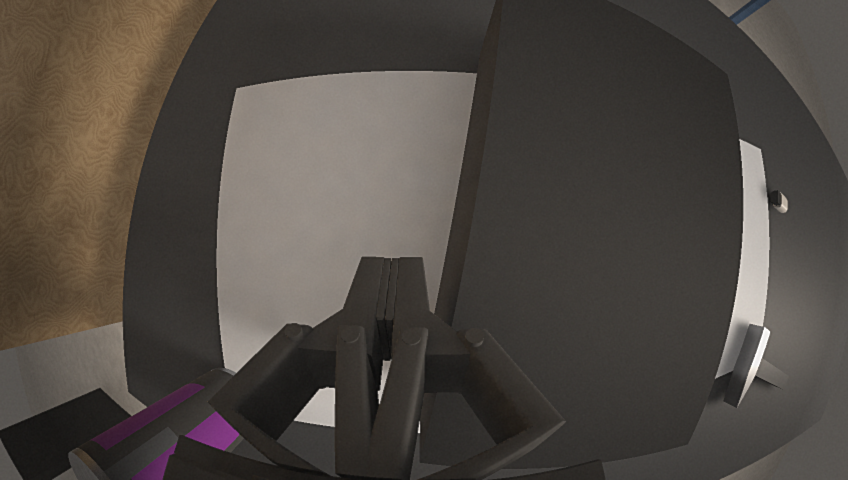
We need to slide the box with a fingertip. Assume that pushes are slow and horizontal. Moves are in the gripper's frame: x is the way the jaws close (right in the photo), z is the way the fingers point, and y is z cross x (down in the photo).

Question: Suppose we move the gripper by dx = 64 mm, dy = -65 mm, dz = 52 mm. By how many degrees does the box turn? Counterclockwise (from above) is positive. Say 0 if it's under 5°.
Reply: -13

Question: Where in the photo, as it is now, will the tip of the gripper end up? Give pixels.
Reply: (555, 75)

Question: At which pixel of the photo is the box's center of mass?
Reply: (603, 225)

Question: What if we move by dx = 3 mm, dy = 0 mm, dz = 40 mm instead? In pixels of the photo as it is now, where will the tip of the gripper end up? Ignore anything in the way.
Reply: (407, 217)

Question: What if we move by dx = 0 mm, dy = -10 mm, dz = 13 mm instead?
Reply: (395, 236)
